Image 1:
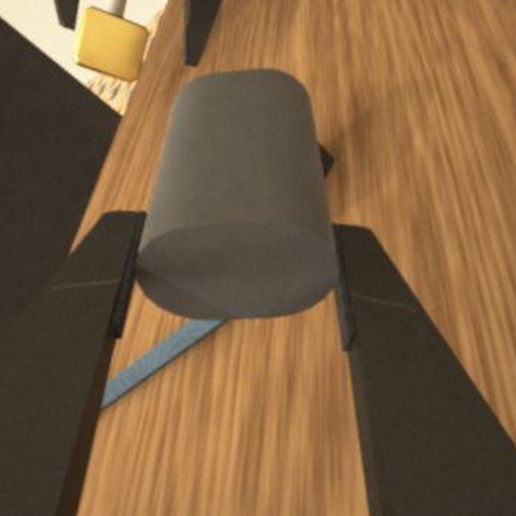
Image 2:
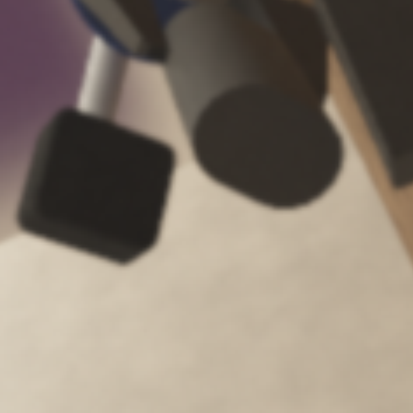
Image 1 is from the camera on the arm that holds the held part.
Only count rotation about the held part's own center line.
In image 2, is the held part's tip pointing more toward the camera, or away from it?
toward
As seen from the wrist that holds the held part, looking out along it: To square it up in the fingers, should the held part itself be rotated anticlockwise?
no
